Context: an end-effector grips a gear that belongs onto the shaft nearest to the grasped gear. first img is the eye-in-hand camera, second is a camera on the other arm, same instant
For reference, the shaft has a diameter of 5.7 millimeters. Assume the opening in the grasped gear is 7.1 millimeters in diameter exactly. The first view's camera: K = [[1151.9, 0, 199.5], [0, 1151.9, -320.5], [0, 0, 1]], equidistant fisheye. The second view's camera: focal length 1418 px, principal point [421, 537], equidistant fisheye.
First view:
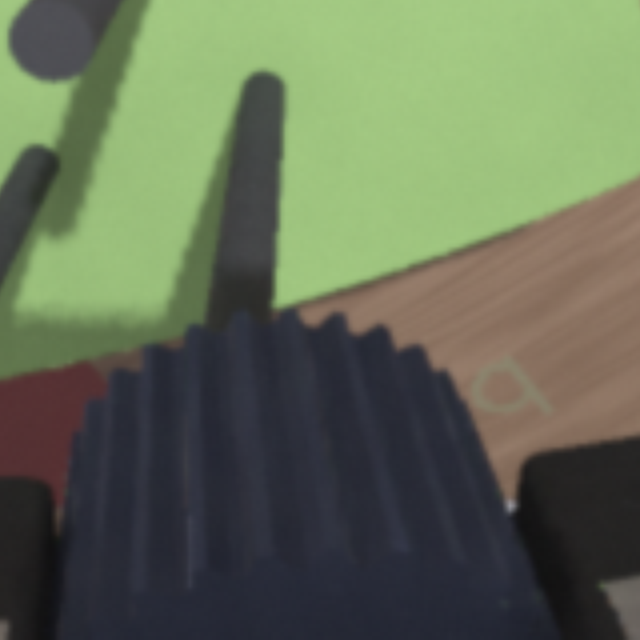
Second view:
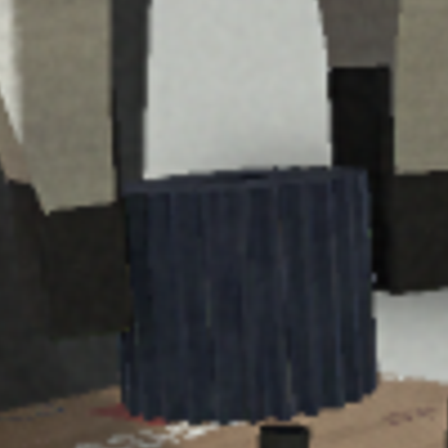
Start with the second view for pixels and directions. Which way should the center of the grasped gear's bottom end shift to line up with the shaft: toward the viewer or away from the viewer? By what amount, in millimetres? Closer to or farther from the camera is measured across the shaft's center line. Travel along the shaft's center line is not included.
0.8 mm toward
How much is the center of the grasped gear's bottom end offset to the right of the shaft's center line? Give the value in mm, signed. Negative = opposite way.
-3.9
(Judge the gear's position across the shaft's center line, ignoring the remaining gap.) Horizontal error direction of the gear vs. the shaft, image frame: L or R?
L
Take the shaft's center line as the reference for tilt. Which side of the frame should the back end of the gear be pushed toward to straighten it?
Right
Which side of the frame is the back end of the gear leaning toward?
Left
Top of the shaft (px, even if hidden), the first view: [227, 414]
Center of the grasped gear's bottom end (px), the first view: [273, 467]
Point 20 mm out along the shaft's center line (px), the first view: [203, 606]
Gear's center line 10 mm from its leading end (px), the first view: [285, 561]
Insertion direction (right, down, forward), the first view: [0.09, -0.02, 1.00]
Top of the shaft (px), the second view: [284, 428]
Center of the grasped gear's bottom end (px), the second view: [250, 392]
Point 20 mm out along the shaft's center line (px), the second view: [291, 246]
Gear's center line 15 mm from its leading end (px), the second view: [240, 257]
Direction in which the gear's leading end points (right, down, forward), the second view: [0.04, 0.94, 0.33]
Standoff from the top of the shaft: 3.7 mm
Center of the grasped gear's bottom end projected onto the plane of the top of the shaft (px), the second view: [249, 425]
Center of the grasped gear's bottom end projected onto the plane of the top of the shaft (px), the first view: [275, 436]
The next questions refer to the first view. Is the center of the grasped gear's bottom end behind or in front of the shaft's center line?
Behind
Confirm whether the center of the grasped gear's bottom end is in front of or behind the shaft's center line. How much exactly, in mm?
1.9 mm behind
